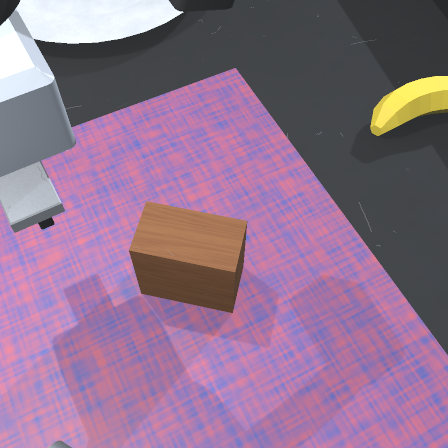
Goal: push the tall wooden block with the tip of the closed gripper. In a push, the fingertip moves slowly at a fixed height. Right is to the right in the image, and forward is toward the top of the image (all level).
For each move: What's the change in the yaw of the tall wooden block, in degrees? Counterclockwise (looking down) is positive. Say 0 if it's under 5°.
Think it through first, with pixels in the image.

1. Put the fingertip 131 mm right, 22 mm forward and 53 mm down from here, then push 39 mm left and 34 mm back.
Center of mass: (191, 259)
Path: (275, 230) to (214, 278)
Looking along the push, its line passes 21 mm left of the center of mass.
Pushing on the left turns it clockwise.
Answer: -26
